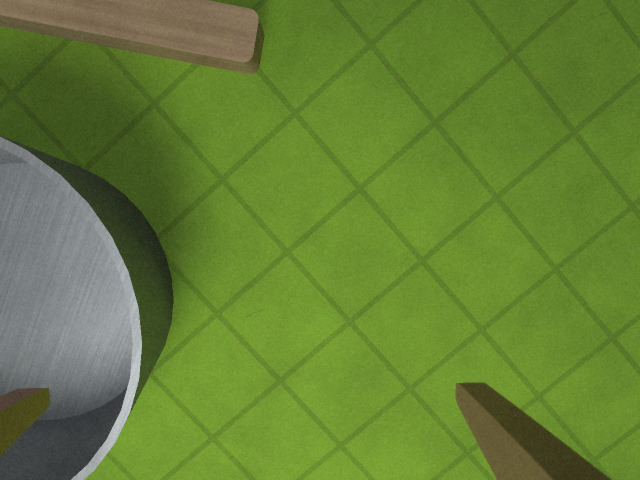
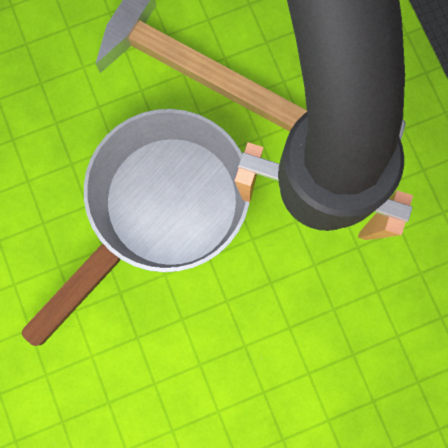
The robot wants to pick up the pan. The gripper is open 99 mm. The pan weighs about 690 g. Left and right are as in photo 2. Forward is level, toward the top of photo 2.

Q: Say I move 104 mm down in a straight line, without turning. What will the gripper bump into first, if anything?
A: The pan
